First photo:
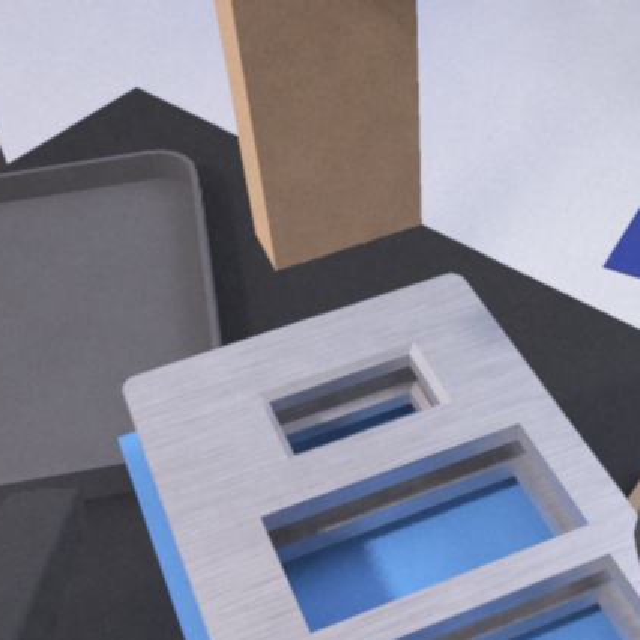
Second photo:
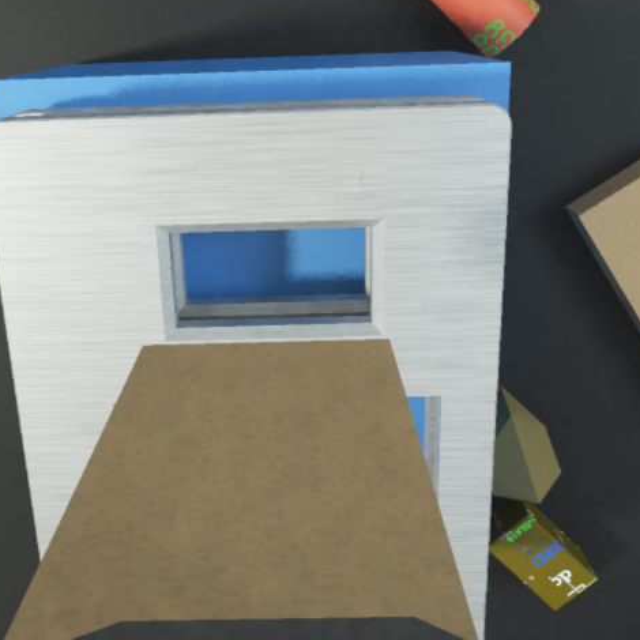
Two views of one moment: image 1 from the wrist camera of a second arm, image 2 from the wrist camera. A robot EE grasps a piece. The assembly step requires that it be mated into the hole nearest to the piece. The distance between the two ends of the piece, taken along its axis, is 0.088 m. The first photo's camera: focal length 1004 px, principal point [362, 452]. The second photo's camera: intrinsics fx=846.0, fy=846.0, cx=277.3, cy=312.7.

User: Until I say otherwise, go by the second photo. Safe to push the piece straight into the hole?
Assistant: Yes. It's lined up and straight, so slide it straight in.
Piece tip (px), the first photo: [338, 230]
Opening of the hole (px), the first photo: [353, 397]
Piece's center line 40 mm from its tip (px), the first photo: [320, 50]
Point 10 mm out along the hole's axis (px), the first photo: [350, 369]
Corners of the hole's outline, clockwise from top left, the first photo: [267, 396], [409, 348], [441, 398], [293, 450]
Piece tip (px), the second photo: [267, 386]
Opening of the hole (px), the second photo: [271, 281]
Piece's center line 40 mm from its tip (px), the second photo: [253, 568]
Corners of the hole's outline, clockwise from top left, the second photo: [166, 235], [373, 229], [373, 326], [174, 331]
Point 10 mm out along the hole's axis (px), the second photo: [270, 297]
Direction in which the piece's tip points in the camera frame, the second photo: [0.02, -0.33, 0.95]
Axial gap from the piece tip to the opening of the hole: 50.9 mm
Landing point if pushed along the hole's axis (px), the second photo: [275, 277]
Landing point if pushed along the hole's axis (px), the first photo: [355, 394]
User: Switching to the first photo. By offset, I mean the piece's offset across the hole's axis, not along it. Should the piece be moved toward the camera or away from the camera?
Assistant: toward the camera
